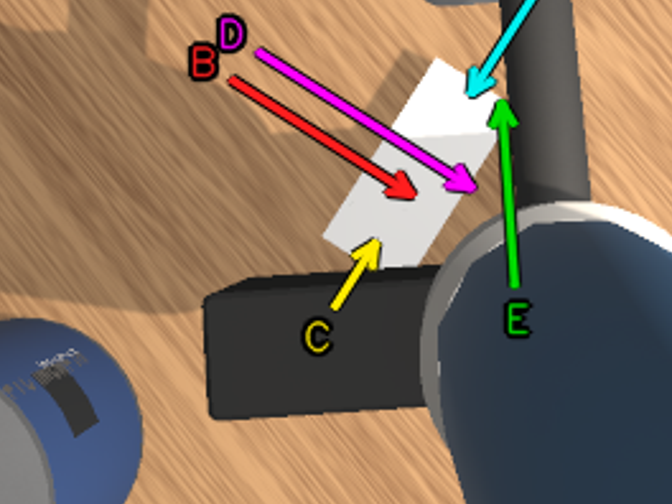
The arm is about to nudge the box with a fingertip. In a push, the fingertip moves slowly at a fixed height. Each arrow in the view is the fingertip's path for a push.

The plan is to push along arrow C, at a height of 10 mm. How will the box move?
It slides along with almost no turn.
